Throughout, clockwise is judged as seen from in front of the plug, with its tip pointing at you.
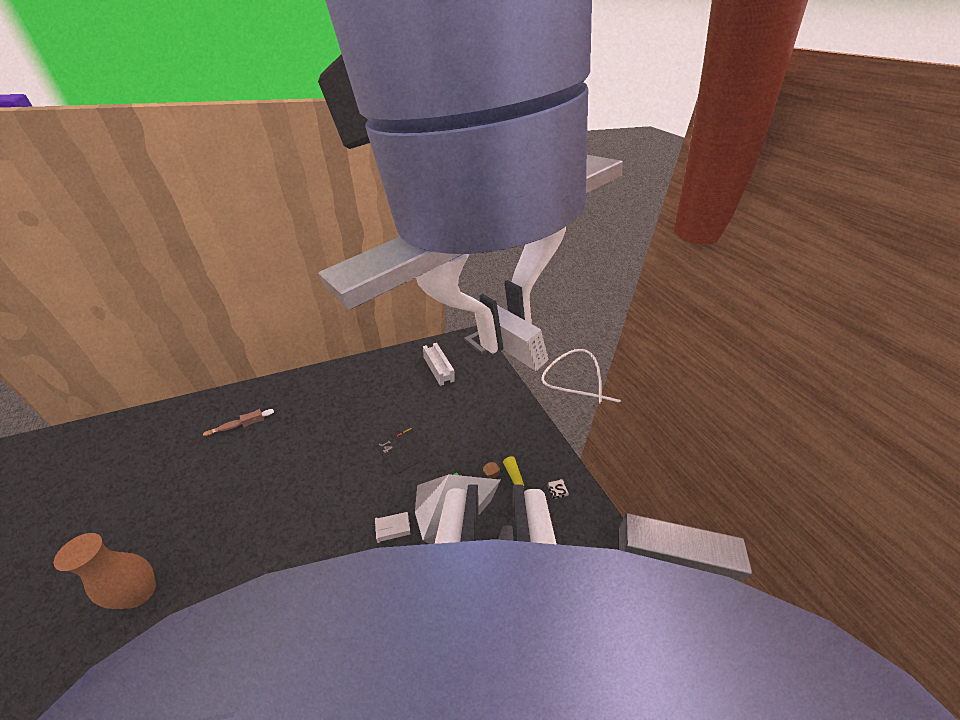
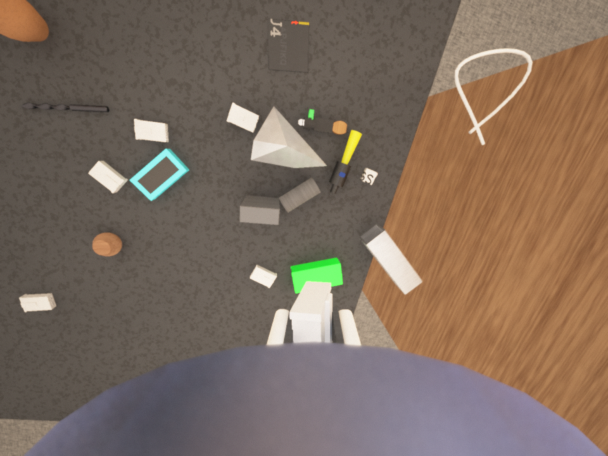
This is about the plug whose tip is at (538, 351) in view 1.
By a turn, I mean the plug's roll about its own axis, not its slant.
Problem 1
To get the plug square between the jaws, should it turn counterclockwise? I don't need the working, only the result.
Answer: no
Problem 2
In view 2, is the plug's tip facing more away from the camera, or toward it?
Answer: away
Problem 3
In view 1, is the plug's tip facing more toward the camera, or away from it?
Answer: toward
